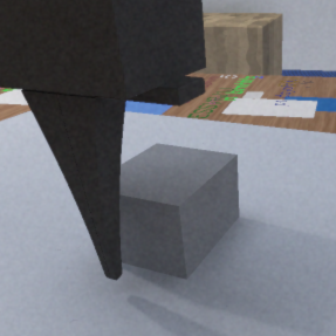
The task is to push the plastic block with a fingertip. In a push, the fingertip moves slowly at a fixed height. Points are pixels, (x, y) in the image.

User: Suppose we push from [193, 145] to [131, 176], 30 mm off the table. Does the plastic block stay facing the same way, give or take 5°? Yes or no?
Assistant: No

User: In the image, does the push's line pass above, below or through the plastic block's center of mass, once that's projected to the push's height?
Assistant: Above it

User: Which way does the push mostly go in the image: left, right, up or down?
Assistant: left
